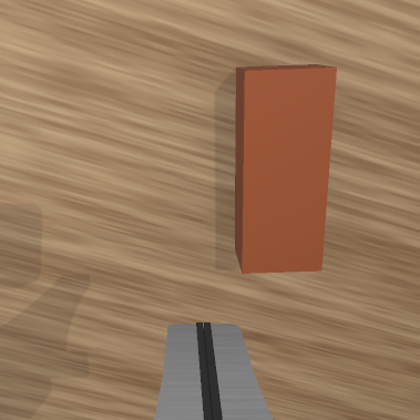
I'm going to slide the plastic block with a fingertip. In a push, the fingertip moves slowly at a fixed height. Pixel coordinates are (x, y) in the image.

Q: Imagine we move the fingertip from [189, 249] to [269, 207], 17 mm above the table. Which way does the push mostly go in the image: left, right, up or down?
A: right

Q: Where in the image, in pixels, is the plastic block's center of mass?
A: [279, 169]

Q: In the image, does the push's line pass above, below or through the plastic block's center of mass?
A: Below it

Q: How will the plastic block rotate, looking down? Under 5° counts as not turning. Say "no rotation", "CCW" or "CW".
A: CCW
